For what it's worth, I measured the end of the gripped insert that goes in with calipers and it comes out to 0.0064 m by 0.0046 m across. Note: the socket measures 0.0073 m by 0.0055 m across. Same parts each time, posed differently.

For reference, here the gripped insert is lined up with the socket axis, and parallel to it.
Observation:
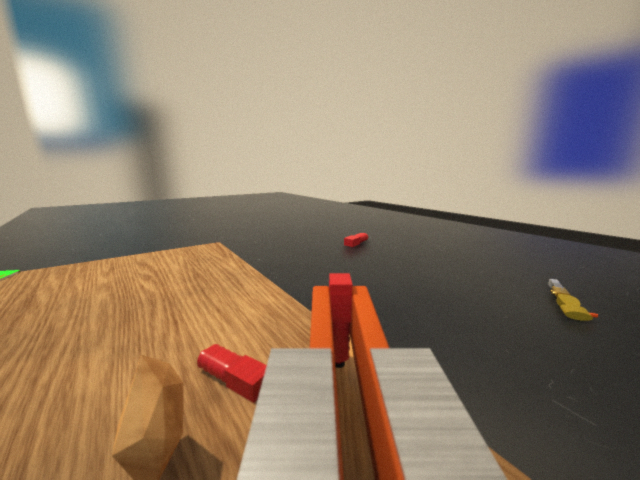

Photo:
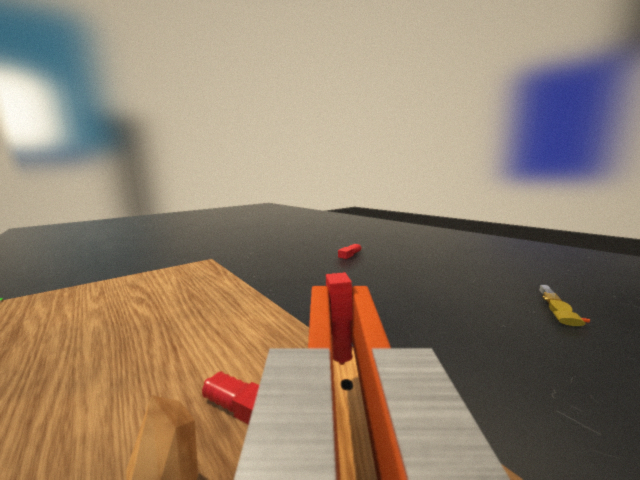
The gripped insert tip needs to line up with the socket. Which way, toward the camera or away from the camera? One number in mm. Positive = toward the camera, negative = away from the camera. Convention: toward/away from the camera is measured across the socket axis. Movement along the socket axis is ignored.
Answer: +1.5
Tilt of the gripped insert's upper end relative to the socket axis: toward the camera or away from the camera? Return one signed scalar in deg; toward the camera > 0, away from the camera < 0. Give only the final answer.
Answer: -1
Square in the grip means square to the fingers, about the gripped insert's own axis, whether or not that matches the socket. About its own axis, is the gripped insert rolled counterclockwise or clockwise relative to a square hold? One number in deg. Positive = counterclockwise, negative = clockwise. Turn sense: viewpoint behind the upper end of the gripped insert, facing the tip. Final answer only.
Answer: +7
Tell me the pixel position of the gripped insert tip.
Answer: (341, 362)
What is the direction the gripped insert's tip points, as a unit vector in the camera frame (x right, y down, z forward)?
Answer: [0.05, 0.98, 0.21]
